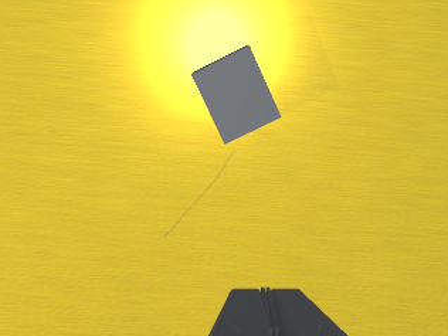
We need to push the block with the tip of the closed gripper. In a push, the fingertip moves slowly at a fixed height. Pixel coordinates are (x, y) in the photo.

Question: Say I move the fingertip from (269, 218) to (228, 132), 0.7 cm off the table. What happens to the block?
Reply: It slides, and turns clockwise by about 15° (seen from above).
